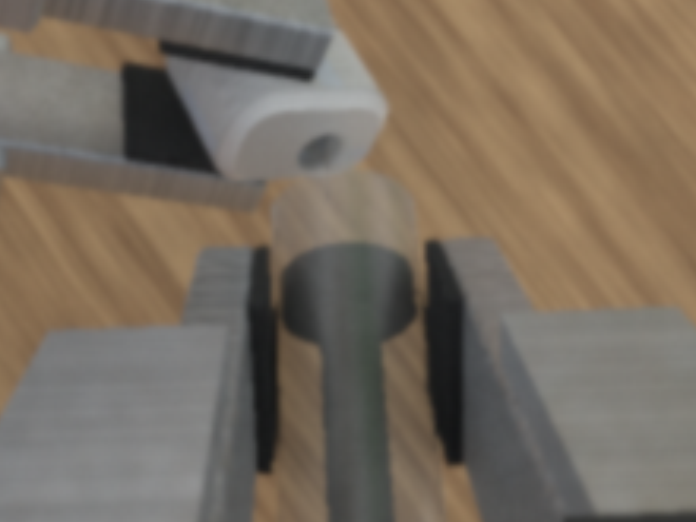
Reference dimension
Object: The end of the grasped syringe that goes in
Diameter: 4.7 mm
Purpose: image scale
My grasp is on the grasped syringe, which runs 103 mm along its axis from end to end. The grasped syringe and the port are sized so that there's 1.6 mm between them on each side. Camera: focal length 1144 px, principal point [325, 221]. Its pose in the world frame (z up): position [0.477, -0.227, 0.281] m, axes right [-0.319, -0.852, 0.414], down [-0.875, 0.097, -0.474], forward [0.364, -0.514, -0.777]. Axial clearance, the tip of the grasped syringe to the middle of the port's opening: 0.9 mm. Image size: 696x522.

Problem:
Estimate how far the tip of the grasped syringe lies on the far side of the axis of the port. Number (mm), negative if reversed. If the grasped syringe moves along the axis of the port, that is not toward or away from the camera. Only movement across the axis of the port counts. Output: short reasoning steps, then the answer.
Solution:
Tip at [338, 142], port at [320, 153]
Gap along the axis ≈ 0.9 mm
Pushed straight in, it lands at [336, 138]
Its miss has a component of 4.7 px closer to the camera
Scale that way ≈ 3.83 px/mm
Offset = 4.7 / 3.83 = 1.2 mm
Answer: -1.2
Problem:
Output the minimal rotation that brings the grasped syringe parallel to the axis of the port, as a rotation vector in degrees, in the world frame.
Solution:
[5, 10, 19]
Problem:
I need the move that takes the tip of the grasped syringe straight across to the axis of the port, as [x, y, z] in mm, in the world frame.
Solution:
[-0.7, 1.7, -3.0]
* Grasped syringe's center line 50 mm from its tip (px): [356, 447]
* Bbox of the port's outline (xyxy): [296, 134, 343, 171]
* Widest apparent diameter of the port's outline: 51 px
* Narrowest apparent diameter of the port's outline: 30 px
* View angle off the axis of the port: 54 degrees
